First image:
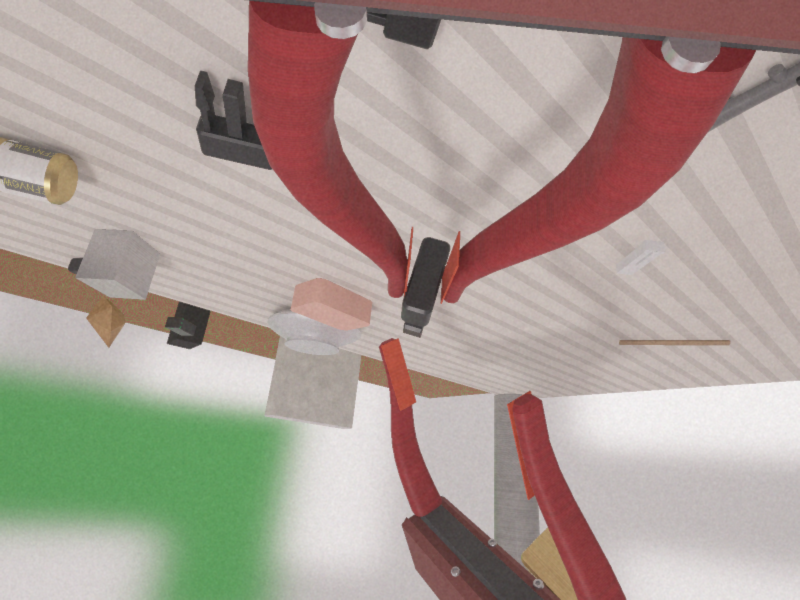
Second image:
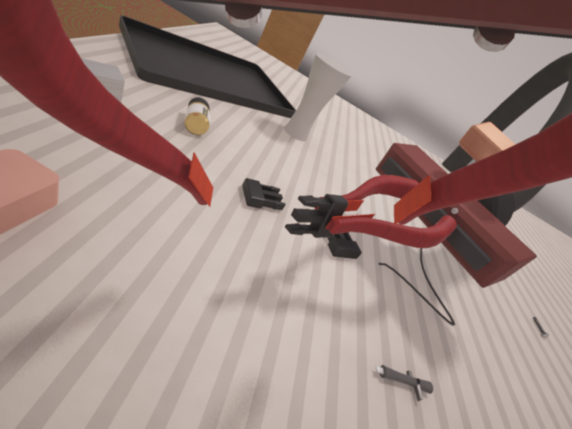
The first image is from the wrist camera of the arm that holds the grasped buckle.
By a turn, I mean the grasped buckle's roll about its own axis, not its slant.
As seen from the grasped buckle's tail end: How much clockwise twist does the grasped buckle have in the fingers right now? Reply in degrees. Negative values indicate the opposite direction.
12
